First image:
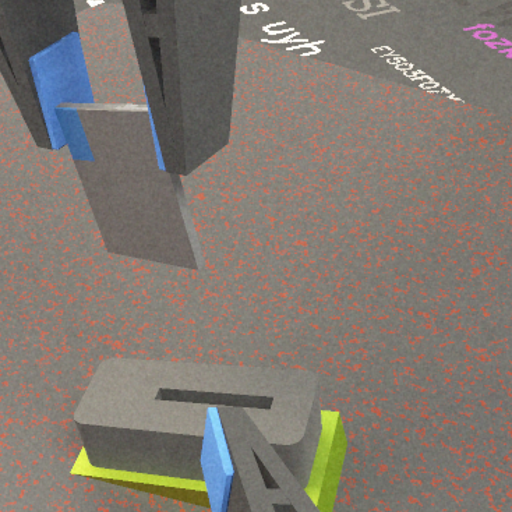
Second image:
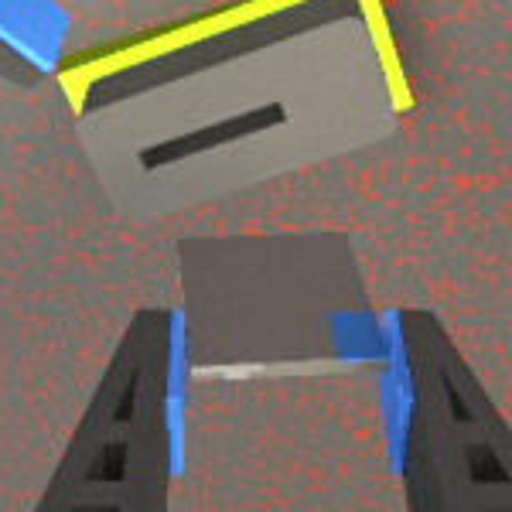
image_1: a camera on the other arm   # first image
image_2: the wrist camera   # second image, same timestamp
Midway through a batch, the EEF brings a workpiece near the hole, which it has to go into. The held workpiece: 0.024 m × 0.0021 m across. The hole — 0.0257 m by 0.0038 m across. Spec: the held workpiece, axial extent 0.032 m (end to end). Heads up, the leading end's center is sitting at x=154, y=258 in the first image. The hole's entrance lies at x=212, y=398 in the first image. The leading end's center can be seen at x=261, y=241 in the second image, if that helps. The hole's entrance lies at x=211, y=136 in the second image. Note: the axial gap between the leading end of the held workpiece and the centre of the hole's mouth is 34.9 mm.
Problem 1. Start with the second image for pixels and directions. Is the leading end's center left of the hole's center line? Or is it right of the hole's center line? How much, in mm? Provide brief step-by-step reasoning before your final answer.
Leading end at x=261, y=241, hole at x=211, y=136
Gap along the axis ≈ 34.9 mm
Pushed straight in, it lands at x=258, y=133
Its miss has a component of 46.6 px right
Scale that way ≈ 5.97 px/mm
Offset = 46.6 / 5.97 = 7.8 mm
=> Right, 7.8 mm

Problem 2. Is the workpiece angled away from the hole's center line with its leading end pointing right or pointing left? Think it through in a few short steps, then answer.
Leading end at x=261, y=241
30 mm back along its center line: x=288, y=360
If it were straight, that would be at x=264, y=369
The difference has a component of 23.2 px right
At about 8.32 px/mm, that's 23.2 / 8.32 = 2.8 mm
Its back end leans asin(2.8 / 30) = 5° that way, so its leading end points left
=> Left

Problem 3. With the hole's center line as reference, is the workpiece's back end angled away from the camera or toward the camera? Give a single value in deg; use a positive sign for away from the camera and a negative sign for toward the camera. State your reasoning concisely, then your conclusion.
If it were straight, the workpiece would be seen about 31° from end-on
It's seen about 29° from end-on
Its back end leans 31 - 29 = 2° toward the camera, so its leading end points away from the camera
=> -2

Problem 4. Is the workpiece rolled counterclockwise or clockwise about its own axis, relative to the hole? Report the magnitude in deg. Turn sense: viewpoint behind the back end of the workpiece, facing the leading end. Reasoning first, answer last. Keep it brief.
Across its leading end, its midline runs from x=176, y=244 to x=344, y=237
Matched to the hole, that would run from x=183, y=271 to x=340, y=210
So it's rolled about 22° clockwise
=> Clockwise, 22°

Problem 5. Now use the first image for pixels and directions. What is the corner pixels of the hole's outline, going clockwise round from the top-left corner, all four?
x=159, y=388, x=274, y=397, x=270, y=409, x=154, y=399

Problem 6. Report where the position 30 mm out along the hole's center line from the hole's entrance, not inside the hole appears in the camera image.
x=191, y=286

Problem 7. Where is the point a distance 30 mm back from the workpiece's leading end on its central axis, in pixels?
x=106, y=116

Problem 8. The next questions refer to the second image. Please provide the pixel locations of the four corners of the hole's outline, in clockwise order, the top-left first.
x=137, y=151, x=279, y=100, x=287, y=120, x=146, y=170

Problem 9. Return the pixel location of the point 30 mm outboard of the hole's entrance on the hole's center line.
x=207, y=226

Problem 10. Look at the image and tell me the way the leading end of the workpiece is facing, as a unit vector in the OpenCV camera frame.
[-0.09, -0.53, 0.85]

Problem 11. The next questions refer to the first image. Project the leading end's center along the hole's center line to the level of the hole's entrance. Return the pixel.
x=182, y=388

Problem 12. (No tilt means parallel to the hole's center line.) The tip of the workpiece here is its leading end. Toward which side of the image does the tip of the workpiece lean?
Right

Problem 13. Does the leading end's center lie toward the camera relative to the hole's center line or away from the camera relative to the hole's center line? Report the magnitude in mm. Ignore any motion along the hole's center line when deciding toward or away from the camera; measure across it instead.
Away, 5.1 mm
